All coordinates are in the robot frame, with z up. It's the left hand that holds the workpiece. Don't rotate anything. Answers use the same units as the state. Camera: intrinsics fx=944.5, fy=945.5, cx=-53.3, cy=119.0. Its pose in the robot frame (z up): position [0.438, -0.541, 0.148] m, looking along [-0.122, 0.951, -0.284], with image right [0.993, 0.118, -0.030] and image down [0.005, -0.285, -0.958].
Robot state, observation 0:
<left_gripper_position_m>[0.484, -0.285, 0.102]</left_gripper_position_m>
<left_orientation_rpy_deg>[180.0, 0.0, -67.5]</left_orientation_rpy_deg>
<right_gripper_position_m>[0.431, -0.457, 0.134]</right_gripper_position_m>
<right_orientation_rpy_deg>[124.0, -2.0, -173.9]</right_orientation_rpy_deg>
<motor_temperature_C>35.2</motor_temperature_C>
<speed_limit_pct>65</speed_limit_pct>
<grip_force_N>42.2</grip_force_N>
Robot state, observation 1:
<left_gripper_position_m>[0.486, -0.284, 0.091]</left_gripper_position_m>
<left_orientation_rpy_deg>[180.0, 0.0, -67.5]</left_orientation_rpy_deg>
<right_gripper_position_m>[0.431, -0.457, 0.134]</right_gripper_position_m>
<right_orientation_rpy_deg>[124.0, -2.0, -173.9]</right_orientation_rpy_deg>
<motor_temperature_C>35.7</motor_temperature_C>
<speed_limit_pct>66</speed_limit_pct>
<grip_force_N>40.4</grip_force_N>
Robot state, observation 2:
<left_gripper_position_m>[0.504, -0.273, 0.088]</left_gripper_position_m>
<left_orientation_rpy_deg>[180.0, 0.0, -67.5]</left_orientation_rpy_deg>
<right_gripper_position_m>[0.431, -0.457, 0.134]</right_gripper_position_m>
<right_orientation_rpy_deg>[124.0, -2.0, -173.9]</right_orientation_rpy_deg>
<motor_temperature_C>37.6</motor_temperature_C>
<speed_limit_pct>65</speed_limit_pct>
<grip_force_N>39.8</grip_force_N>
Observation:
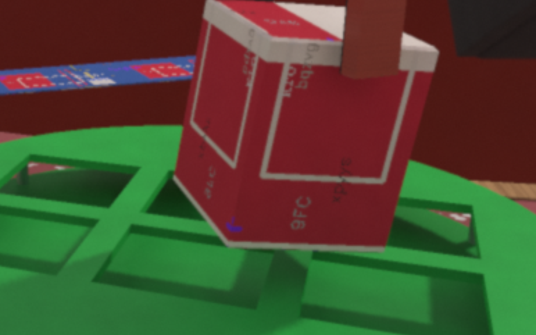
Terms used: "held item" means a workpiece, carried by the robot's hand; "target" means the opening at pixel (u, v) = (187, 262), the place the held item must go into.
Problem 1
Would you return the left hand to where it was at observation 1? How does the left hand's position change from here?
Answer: [-0.018, -0.011, 0.003]

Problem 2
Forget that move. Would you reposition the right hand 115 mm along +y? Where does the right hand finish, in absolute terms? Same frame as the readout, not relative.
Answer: [0.431, -0.342, 0.134]
